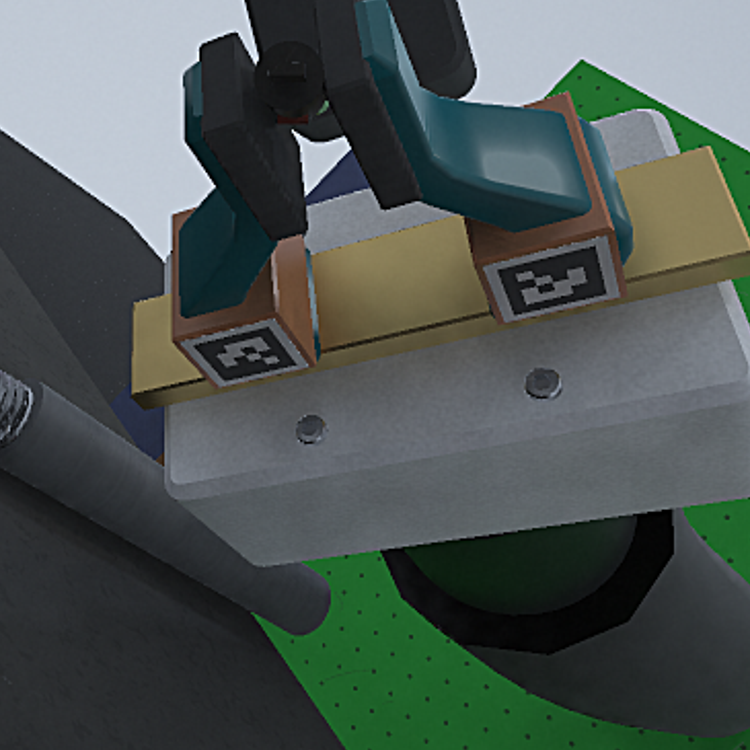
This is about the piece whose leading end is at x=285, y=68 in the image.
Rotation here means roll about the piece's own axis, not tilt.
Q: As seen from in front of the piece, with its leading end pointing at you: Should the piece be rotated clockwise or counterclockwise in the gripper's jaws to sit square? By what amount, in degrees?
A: 18° counterclockwise

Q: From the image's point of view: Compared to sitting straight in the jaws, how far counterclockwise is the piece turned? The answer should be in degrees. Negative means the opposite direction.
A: -18

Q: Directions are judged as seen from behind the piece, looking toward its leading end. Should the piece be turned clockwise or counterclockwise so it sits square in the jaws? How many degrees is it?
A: 18° clockwise
